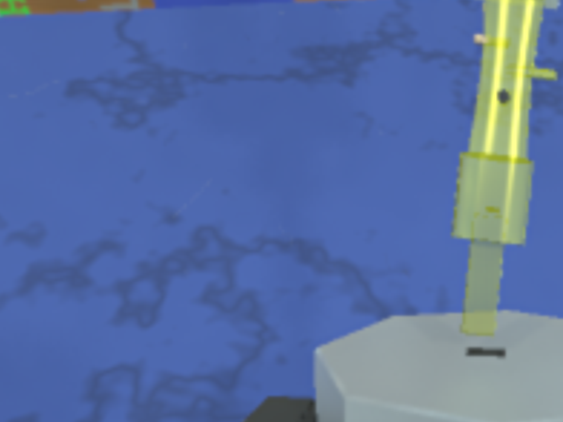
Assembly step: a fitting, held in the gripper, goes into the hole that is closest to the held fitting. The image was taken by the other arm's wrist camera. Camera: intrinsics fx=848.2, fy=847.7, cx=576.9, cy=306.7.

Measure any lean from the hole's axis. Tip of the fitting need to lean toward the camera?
No
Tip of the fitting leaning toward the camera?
Yes
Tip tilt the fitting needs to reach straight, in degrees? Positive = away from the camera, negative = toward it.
+10.7°
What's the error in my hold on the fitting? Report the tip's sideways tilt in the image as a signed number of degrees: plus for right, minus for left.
-3.8°
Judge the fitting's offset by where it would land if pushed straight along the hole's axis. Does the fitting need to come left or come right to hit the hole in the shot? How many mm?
Right, 1.1 mm
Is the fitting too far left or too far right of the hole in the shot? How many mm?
Left, 1.1 mm
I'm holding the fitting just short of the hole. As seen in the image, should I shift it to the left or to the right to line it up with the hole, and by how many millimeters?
To the right, 1.1 mm
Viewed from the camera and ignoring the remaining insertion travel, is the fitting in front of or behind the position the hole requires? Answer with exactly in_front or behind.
in_front
